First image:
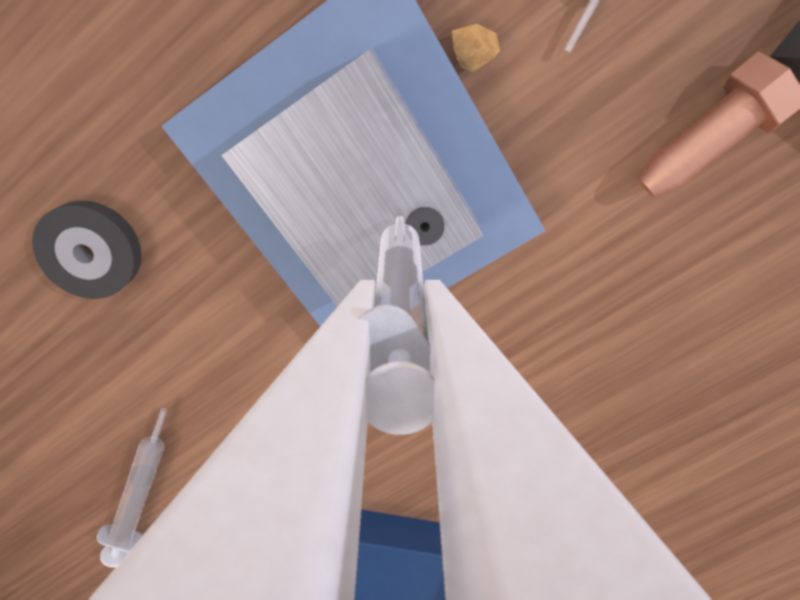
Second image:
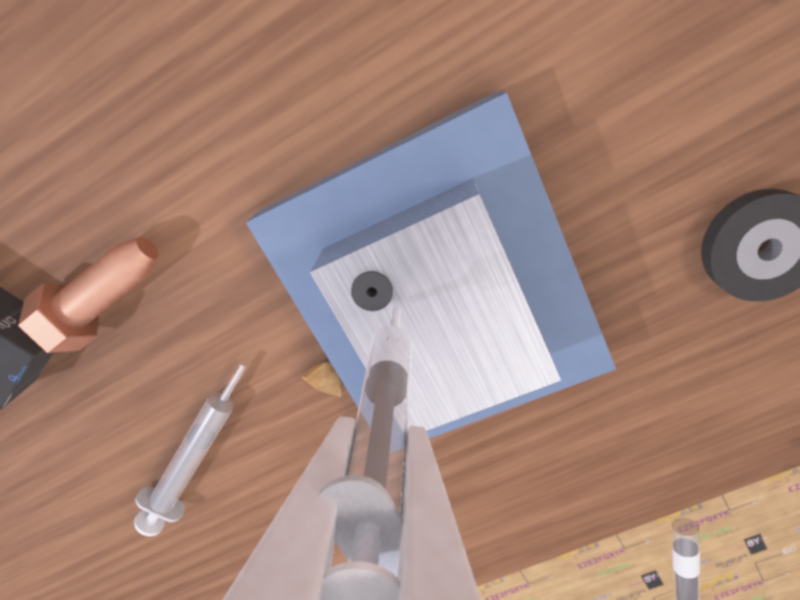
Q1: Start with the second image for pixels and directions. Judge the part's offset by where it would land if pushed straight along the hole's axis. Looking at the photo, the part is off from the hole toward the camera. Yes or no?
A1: No
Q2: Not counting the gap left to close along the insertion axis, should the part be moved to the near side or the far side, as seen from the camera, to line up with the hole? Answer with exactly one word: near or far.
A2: near
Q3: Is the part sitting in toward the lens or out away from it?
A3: out
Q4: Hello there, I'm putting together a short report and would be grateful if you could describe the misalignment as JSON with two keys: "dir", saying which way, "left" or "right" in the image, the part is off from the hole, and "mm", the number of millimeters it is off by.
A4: {"dir": "right", "mm": 9.6}
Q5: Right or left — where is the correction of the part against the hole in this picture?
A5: Left
